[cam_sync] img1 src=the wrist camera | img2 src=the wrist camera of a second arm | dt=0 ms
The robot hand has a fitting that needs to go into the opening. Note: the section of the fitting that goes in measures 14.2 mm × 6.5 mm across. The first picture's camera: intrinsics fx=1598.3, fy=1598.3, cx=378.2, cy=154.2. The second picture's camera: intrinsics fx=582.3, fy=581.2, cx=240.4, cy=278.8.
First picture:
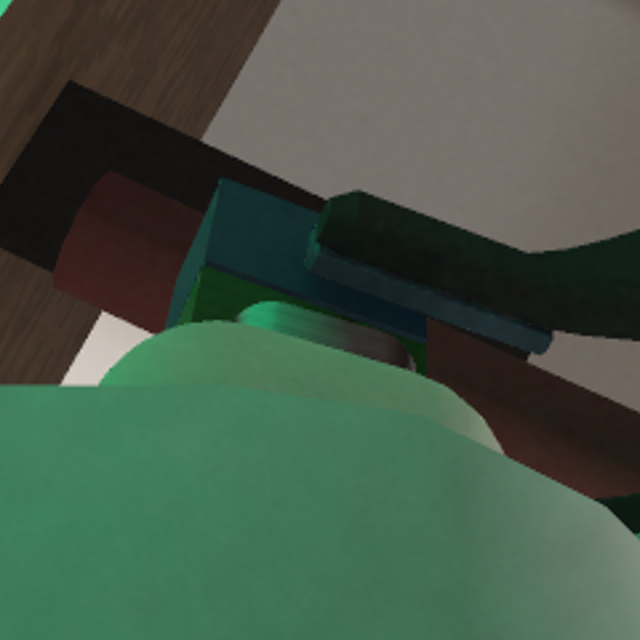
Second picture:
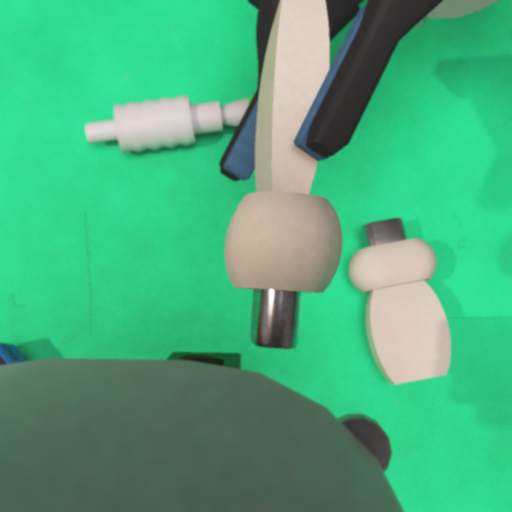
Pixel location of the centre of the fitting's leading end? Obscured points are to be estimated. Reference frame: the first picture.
[322, 351]
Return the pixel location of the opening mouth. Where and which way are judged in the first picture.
[279, 435]
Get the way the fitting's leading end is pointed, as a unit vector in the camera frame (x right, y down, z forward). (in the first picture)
[0.08, -0.45, 0.89]
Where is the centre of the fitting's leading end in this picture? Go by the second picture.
[272, 344]
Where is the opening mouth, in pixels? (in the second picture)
[199, 363]
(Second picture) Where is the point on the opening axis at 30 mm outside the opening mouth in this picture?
[200, 172]
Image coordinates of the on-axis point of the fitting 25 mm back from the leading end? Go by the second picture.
[282, 187]
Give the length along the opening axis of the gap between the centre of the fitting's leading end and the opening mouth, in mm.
3.1 mm
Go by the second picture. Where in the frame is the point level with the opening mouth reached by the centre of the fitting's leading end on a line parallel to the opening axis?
[272, 363]
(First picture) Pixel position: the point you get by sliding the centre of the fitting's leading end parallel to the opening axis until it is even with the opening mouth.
[325, 325]
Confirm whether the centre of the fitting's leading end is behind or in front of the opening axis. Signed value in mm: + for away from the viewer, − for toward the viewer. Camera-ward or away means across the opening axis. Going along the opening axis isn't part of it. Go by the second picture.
0.2
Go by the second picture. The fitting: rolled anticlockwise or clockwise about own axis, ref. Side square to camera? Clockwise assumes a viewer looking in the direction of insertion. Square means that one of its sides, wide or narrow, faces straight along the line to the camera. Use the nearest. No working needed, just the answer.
Anticlockwise
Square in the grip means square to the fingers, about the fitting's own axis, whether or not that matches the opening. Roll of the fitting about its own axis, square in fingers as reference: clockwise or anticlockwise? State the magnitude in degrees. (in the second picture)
Clockwise, 18°
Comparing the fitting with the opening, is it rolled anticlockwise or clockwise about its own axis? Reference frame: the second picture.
Anticlockwise
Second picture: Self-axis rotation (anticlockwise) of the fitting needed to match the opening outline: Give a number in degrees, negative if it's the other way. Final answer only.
-7
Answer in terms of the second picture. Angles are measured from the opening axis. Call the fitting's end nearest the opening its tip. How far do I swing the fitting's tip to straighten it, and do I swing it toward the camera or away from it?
4°, away from the camera
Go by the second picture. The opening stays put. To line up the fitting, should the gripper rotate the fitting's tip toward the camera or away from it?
Rotate the tip 4° away from the camera.
